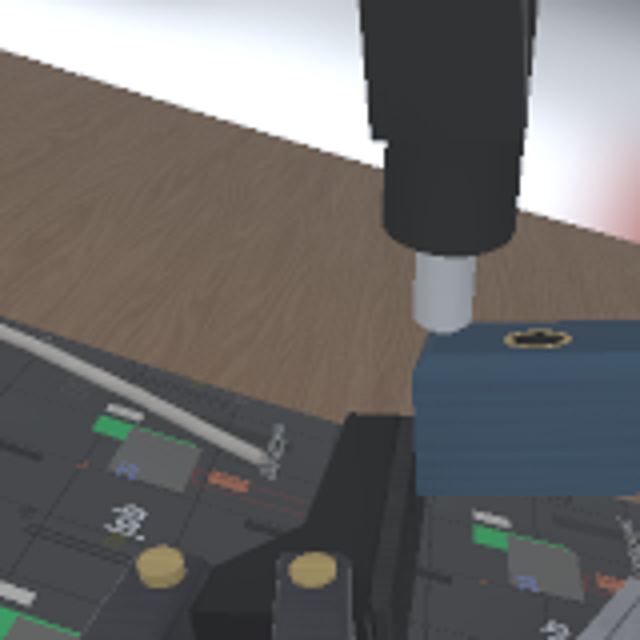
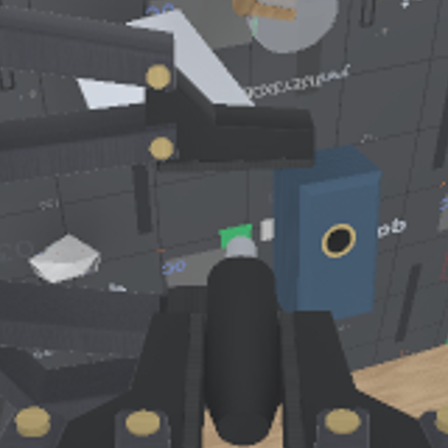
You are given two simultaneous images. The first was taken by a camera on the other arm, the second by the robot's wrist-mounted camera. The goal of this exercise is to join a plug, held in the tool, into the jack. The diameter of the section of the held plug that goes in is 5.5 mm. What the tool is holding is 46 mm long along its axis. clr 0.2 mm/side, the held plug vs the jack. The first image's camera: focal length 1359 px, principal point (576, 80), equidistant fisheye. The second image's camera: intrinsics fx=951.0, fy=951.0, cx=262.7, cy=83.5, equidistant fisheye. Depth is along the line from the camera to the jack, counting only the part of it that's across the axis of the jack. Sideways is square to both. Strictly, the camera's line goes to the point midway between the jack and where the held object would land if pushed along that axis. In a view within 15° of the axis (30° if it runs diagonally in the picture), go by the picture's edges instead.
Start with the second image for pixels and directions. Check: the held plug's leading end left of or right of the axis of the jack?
left
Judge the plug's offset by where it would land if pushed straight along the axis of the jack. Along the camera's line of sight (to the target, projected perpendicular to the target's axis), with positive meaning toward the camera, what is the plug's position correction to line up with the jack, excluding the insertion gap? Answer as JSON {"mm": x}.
{"mm": -20.6}
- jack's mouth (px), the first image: (537, 339)
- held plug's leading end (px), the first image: (441, 322)
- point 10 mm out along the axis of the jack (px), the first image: (536, 252)
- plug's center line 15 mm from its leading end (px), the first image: (451, 183)
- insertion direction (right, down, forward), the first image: [0.01, 1.00, 0.07]
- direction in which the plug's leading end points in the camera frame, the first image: [-0.11, 0.91, 0.40]
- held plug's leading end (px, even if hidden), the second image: (240, 245)
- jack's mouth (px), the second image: (338, 240)
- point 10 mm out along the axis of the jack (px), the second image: (360, 263)
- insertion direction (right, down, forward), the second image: [-0.36, -0.32, 0.87]
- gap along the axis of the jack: 8.1 mm
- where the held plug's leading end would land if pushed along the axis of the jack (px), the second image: (226, 226)
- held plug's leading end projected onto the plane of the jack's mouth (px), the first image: (444, 403)
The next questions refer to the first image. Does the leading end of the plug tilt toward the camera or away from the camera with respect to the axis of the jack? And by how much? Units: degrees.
away, 20°
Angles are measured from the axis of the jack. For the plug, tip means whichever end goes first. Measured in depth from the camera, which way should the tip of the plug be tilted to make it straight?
Toward the camera
